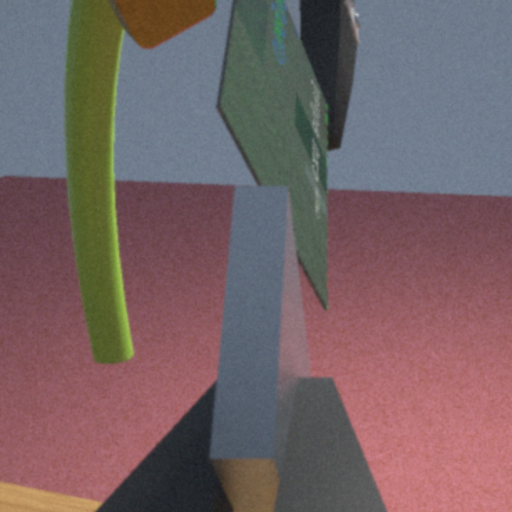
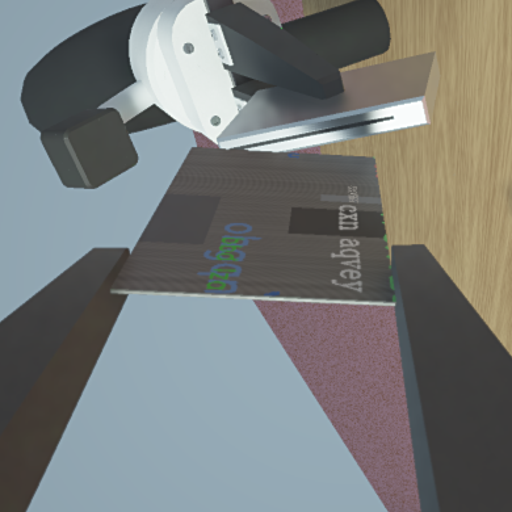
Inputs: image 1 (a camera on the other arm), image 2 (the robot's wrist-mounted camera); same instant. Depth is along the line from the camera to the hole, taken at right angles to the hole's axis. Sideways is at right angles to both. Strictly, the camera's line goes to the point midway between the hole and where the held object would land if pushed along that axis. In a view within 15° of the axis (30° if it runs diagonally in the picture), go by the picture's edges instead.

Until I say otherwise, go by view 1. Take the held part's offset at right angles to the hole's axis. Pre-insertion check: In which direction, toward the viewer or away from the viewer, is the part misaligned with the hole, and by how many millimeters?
Toward the viewer, 5.0 mm
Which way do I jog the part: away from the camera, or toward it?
away
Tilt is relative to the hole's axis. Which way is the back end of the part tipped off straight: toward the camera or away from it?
The back end is tipped away from the camera.
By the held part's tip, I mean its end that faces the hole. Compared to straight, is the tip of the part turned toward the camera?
Yes
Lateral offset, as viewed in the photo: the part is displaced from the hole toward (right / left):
Left
